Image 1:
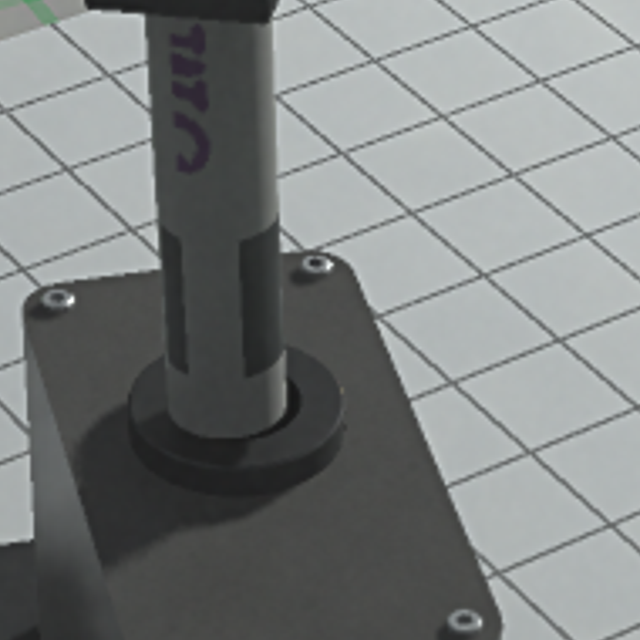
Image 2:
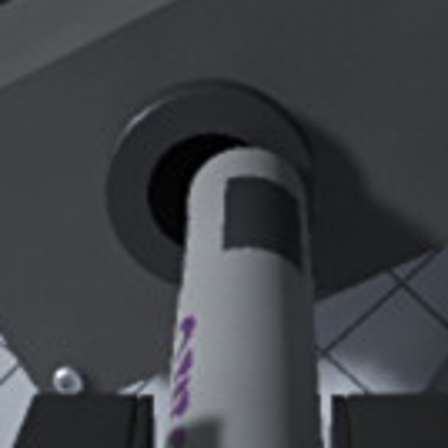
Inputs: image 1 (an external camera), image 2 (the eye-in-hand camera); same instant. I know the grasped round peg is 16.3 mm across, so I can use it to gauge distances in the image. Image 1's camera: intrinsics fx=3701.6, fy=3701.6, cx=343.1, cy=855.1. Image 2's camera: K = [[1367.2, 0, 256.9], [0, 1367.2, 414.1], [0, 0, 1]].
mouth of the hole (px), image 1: [236, 400]
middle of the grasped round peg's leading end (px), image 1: [227, 404]
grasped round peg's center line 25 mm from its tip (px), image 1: [219, 249]
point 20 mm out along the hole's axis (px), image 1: [235, 282]
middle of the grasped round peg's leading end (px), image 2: [247, 203]
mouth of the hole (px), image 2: [211, 194]
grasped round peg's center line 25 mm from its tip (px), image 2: [246, 285]
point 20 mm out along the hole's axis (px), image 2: [213, 251]
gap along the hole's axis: 3.0 mm
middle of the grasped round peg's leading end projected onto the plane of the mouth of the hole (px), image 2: [246, 195]
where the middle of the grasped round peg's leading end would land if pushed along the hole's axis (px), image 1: [227, 421]

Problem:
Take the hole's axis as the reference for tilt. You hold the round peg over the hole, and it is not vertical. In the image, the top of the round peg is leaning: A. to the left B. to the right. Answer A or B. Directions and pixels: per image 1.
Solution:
A

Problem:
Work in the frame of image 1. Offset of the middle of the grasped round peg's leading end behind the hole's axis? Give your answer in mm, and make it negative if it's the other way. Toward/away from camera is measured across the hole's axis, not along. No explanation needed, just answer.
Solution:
-4.8

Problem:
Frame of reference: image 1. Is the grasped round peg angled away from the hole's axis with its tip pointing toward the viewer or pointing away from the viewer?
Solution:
toward

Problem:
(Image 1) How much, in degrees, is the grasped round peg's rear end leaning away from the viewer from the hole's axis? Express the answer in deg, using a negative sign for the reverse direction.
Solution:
3

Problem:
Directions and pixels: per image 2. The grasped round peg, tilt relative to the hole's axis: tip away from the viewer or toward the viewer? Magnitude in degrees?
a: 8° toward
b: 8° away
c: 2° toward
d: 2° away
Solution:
c

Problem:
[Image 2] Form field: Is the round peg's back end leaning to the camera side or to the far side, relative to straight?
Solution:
The back end leans 2° to the far side.
